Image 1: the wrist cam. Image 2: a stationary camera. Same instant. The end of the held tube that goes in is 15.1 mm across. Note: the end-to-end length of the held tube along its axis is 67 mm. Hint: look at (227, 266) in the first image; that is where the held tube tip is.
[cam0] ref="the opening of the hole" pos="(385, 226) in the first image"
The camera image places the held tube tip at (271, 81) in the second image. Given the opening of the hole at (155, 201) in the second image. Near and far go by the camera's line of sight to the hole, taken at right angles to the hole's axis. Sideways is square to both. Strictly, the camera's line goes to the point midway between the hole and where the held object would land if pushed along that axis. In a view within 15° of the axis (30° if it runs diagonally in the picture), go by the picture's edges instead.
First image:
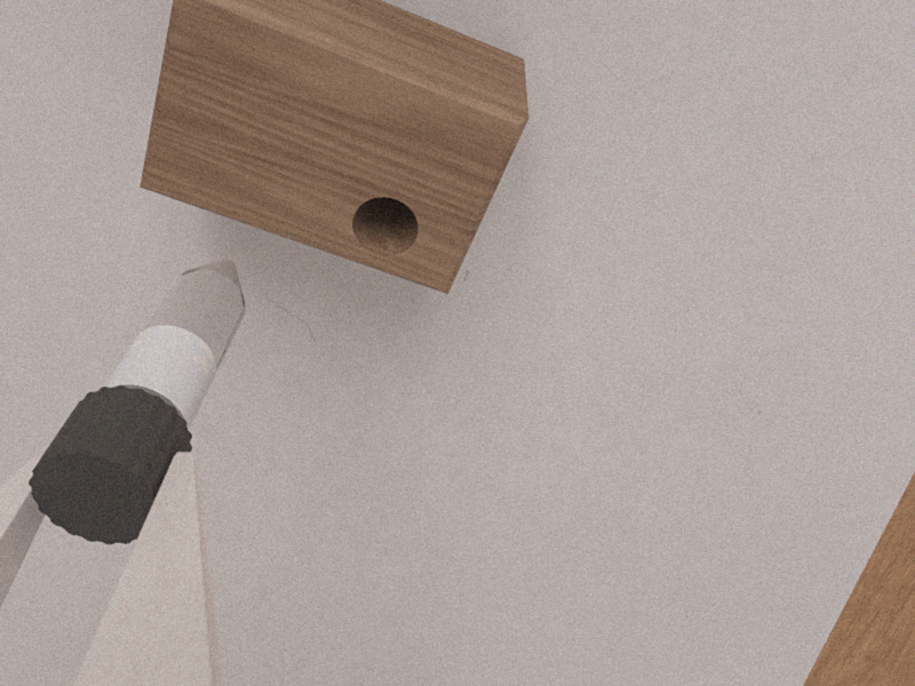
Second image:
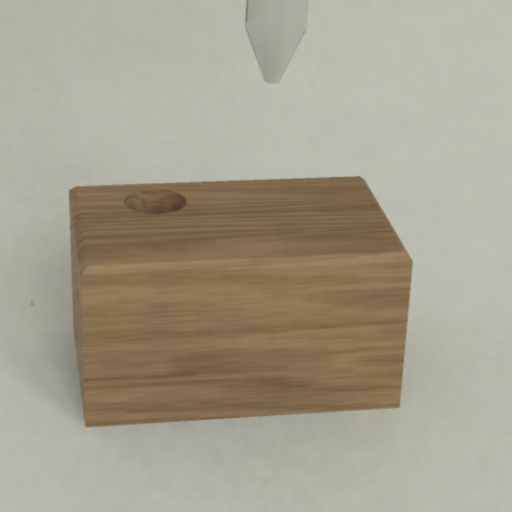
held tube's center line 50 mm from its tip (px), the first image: (138, 423)
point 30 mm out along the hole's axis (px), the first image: (370, 295)
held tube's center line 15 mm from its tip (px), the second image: (275, 22)
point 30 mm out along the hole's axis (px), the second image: (155, 87)
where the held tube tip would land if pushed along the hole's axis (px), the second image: (267, 188)
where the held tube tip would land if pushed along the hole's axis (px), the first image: (258, 203)
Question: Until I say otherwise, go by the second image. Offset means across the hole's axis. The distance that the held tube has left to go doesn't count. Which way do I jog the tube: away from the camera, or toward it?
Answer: toward
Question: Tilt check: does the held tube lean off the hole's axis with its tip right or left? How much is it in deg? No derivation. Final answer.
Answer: left, 1.8°
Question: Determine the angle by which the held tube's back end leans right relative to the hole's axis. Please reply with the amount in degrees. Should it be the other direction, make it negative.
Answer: 1.8
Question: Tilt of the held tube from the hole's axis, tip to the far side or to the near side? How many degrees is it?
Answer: far side, 0.1°
